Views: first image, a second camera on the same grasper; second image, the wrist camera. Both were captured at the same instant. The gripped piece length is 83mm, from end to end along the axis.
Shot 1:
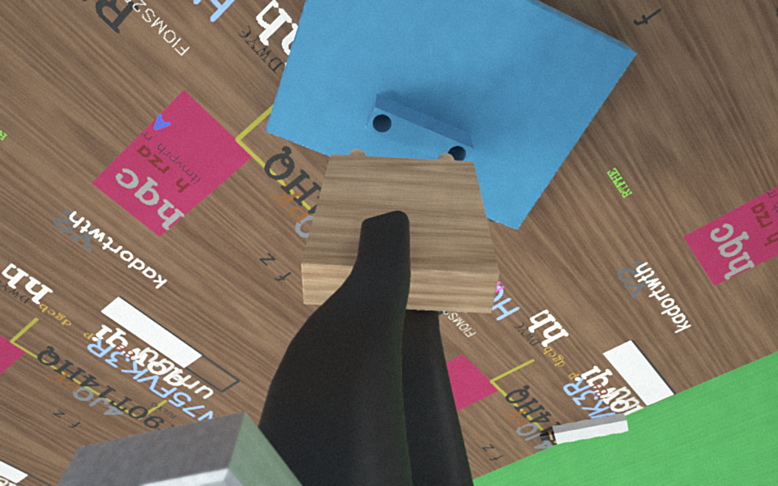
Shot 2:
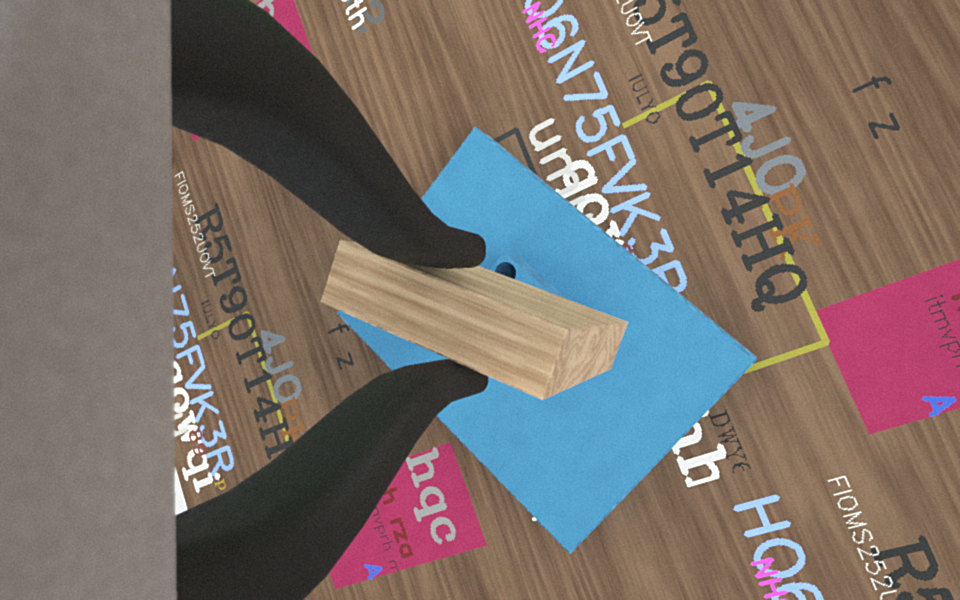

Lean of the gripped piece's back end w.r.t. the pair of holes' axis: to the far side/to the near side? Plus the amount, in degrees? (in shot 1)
0.0°
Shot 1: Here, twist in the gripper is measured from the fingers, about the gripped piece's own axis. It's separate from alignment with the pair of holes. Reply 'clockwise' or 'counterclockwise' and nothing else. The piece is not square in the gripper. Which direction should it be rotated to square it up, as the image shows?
counterclockwise
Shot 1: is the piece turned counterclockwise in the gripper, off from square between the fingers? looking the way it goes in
no
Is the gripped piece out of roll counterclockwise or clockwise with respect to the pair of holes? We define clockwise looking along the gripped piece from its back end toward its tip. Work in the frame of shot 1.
counterclockwise
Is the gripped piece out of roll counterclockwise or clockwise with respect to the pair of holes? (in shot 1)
counterclockwise
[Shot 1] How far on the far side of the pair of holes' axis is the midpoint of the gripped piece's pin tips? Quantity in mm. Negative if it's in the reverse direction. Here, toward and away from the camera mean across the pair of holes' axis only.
0.1
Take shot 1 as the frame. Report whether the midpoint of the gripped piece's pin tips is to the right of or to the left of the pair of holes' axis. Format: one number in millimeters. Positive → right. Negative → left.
-7.9
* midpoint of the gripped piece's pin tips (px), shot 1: (401, 158)
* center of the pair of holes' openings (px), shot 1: (420, 139)
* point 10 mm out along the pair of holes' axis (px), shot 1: (420, 148)
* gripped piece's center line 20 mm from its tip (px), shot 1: (401, 181)
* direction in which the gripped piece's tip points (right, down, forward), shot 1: [0.03, -0.57, 0.82]
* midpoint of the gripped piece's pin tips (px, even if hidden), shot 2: (548, 312)
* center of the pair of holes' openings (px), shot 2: (541, 306)
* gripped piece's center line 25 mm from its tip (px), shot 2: (523, 312)
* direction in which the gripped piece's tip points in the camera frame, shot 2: [0.37, 0.01, 0.93]
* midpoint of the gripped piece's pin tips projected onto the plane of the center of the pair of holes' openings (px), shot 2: (562, 311)
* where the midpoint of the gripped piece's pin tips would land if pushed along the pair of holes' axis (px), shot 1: (401, 139)
